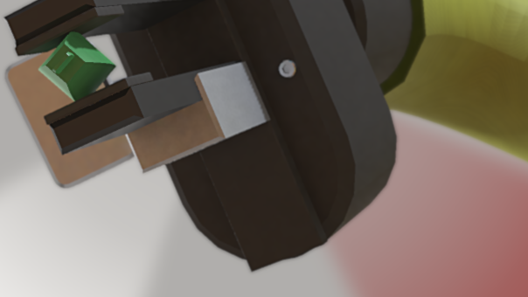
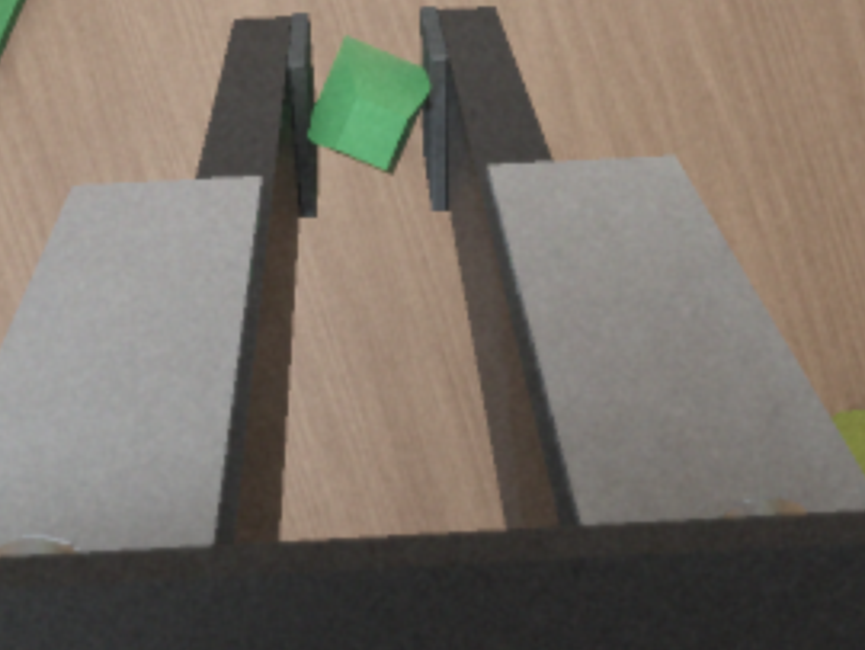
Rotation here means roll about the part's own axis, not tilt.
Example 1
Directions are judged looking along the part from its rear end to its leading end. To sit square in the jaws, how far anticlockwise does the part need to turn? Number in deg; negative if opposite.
+26
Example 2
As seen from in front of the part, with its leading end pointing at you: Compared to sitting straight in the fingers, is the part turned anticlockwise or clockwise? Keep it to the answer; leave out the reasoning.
Anticlockwise
